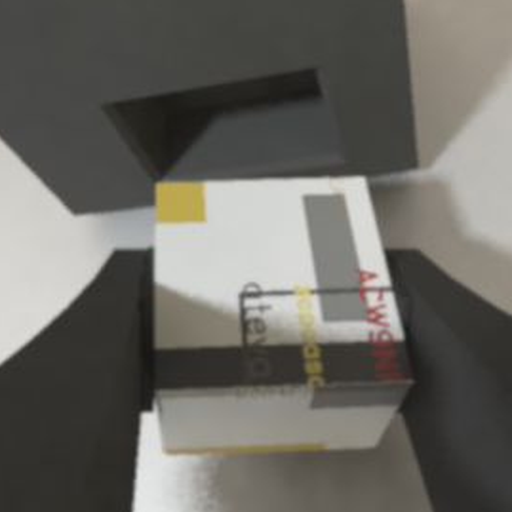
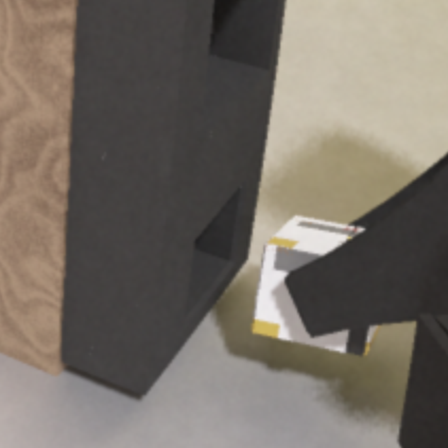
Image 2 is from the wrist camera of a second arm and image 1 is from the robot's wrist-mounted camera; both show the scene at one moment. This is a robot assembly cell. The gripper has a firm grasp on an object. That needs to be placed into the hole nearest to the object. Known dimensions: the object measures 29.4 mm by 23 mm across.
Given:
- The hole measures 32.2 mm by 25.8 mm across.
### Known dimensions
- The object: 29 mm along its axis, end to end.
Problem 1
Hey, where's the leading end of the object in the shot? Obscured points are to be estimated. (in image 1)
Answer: [255, 220]
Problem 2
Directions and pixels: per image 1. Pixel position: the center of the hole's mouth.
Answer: [230, 135]
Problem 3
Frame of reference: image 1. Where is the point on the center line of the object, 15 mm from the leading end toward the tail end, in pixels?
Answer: [265, 314]
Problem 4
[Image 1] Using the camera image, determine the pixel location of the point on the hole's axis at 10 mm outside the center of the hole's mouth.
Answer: [232, 189]
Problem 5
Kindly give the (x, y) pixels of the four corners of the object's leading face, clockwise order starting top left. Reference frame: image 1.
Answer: [160, 182], [357, 176], [336, 252], [166, 258]
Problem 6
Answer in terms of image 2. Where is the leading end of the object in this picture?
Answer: [272, 271]
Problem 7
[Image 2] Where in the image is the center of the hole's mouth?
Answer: [216, 253]
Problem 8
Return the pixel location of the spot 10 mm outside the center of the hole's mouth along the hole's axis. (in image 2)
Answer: [252, 265]
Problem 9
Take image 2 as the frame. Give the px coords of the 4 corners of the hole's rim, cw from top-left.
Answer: [246, 182], [233, 262], [185, 326], [196, 242]
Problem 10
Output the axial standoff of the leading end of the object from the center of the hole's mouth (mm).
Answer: 14.6
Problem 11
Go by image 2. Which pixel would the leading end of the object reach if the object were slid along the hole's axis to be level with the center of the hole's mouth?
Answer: [220, 254]
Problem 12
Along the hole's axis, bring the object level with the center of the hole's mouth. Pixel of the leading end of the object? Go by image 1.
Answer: [250, 139]
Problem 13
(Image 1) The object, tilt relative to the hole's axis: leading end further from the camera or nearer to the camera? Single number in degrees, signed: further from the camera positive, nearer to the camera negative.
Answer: 5.7
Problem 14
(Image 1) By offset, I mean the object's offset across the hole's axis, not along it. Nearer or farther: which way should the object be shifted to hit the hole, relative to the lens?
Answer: Nearer
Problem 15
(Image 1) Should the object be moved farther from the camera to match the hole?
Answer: No
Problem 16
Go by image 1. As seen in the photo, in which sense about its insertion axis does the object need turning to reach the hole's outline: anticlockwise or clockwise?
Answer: anticlockwise
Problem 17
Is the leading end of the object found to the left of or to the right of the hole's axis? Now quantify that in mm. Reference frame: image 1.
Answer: 3.4 mm right
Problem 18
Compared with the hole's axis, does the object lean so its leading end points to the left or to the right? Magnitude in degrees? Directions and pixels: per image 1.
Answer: 2.5° left
